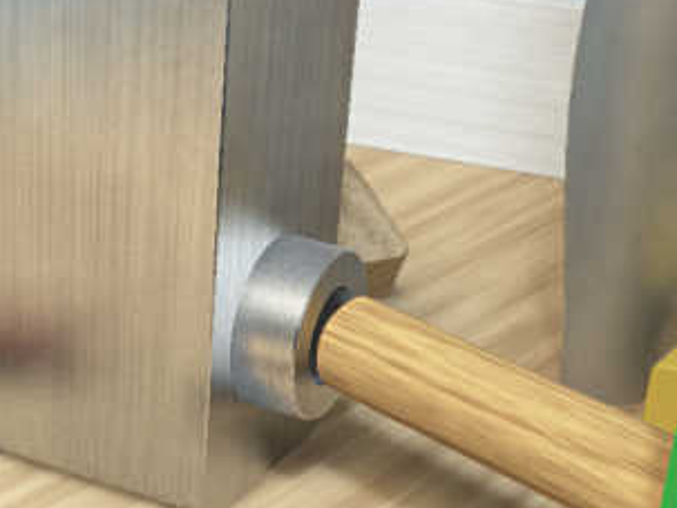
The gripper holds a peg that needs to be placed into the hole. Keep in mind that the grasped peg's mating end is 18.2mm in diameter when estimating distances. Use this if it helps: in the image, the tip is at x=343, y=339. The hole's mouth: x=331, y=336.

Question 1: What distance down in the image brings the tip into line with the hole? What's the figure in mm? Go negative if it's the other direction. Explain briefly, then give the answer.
Tip at x=343, y=339, hole at x=331, y=336
Gap along the axis ≈ 2.4 mm
Pushed straight in, it lands at x=332, y=336
Its miss has a component of 0.3 px down in the image
Scale that way ≈ 5.43 px/mm
Offset = 0.3 / 5.43 = 0.1 mm
Answer: -0.1

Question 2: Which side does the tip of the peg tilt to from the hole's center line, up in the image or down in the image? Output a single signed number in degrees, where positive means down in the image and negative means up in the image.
-8

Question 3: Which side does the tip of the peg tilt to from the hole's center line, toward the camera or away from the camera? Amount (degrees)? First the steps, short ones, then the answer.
If it were straight, the peg would be seen about 69° from end-on
It's seen about 53° from end-on
Its rear end leans 69 - 53 = 16° toward the camera, so its tip points away from the camera
Answer: Away, 16°

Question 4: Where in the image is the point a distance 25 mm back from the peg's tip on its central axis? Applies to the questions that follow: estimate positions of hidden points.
x=445, y=388

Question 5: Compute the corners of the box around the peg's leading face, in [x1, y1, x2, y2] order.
[317, 303, 370, 375]

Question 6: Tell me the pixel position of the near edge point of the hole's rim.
x=313, y=331

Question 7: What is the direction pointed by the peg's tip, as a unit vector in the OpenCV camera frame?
[-0.71, -0.41, 0.57]

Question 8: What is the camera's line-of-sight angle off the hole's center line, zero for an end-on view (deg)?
69°

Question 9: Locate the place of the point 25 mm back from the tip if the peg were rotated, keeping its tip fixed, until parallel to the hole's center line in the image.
x=469, y=373
